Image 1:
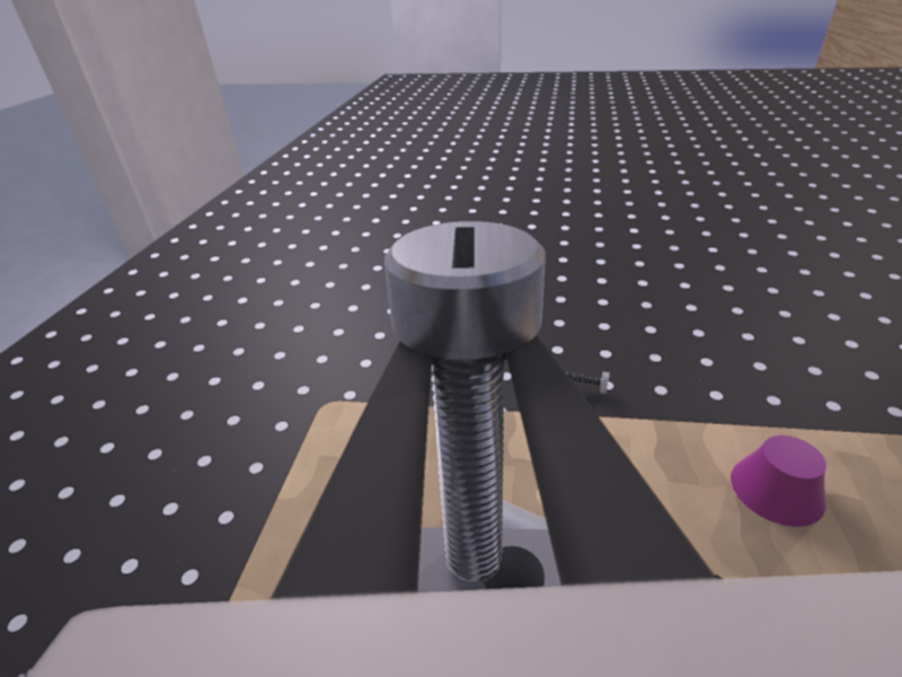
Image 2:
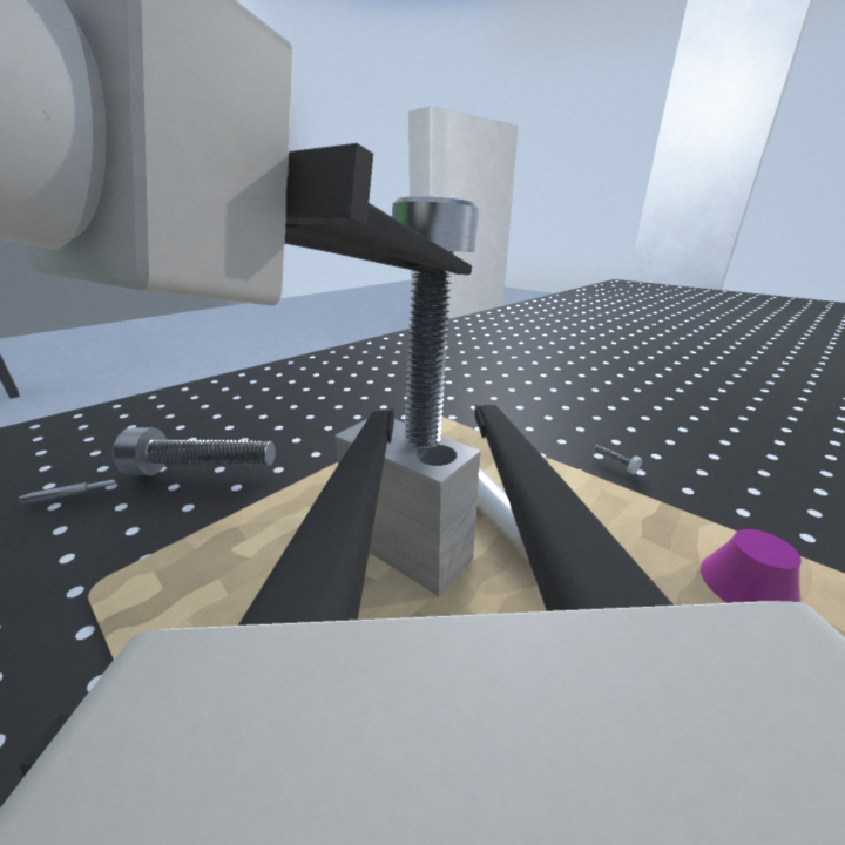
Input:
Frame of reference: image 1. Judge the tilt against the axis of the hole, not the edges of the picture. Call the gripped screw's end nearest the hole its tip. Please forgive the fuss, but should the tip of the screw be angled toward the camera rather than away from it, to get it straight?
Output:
No
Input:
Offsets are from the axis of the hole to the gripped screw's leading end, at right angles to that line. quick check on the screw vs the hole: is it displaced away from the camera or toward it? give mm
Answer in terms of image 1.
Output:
away from the camera, 4.6 mm
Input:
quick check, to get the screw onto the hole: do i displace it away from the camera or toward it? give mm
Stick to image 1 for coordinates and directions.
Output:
toward the camera, 4.6 mm
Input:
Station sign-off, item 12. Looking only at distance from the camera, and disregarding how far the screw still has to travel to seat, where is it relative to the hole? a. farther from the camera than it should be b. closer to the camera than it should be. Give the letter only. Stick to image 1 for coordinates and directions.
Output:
a
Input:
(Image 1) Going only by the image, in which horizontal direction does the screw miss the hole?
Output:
Leftward
